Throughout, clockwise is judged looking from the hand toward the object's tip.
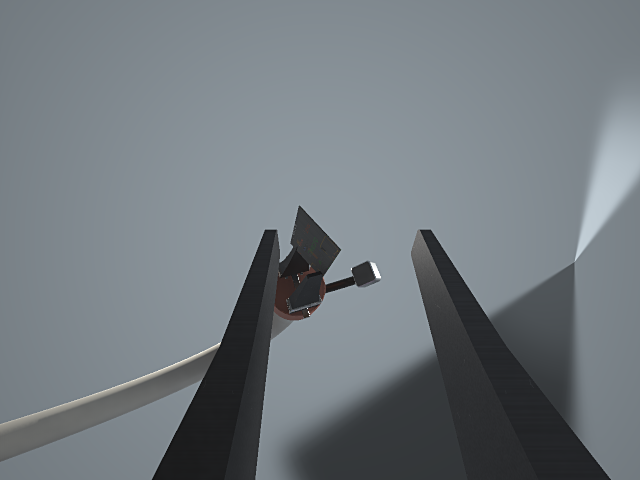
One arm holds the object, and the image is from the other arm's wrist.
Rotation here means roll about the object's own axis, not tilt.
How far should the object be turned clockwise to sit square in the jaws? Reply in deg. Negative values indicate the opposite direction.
-24.7
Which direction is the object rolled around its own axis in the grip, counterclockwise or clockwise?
Clockwise
